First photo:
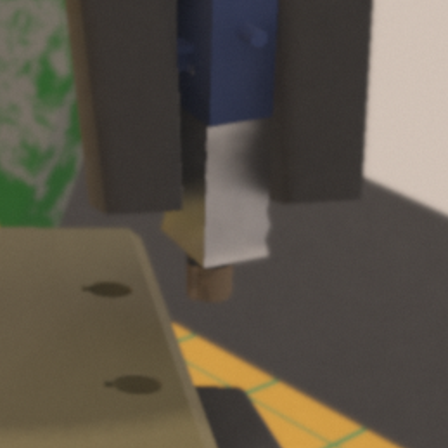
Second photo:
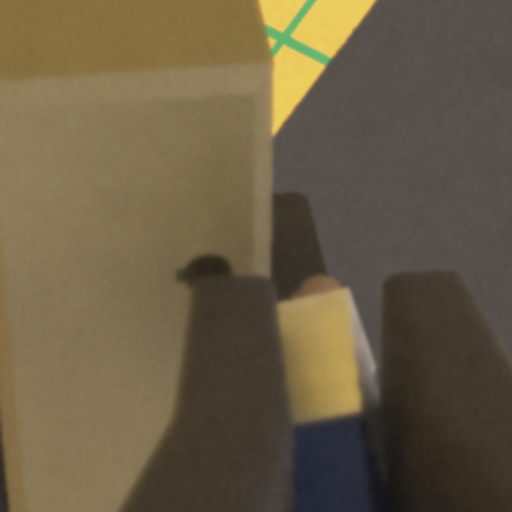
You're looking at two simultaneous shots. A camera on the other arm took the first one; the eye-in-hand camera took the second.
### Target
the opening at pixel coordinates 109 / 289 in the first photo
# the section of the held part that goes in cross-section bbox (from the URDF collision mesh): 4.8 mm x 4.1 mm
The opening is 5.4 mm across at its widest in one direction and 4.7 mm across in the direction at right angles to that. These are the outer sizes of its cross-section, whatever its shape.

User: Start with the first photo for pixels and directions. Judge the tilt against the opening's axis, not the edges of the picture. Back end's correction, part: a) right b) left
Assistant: a
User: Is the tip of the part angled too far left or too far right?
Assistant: Too far right
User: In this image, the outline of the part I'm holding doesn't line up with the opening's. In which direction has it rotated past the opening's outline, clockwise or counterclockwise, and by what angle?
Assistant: Counterclockwise, 16°.
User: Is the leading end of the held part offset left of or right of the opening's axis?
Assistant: right
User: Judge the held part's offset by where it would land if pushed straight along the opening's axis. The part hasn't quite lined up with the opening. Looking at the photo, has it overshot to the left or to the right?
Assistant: It has overshot to the right.
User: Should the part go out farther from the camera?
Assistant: Yes
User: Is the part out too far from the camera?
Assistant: No
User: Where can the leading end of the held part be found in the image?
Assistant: (211, 294)
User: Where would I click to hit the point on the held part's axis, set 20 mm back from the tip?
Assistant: (216, 120)
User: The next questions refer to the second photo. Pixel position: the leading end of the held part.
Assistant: (319, 289)
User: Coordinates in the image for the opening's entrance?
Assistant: (208, 274)
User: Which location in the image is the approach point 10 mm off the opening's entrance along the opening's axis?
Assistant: (219, 342)
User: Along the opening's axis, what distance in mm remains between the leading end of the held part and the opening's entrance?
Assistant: 0.4 mm
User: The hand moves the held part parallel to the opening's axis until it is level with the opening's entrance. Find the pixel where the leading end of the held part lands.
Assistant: (319, 287)
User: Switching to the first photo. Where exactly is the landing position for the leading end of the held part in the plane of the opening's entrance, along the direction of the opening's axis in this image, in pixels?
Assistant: (211, 298)
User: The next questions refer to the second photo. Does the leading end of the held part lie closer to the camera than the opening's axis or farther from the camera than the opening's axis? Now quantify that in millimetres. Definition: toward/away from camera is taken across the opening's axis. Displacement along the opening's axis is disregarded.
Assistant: 4.1 mm farther
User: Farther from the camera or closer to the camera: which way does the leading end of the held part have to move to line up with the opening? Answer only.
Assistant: closer
